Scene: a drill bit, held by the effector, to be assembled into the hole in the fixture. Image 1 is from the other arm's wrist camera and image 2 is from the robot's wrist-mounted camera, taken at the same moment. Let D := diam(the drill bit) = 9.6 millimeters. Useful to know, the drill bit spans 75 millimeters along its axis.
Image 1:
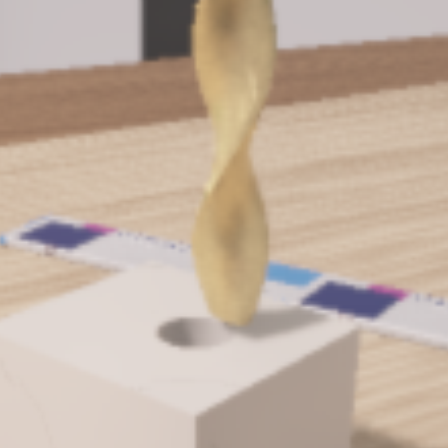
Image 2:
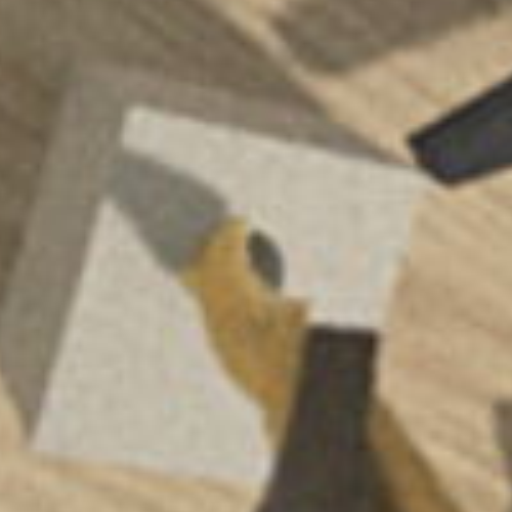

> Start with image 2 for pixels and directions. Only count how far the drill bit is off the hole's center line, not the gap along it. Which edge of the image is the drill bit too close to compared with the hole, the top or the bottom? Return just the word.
top
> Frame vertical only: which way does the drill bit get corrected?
Toward the bottom
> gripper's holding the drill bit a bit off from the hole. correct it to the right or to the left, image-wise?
to the right
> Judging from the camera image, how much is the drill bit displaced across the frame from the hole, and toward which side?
3.1 mm toward the left
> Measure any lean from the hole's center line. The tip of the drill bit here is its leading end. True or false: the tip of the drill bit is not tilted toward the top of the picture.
False
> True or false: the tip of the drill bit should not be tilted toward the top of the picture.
True
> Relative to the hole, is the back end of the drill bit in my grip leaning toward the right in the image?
No
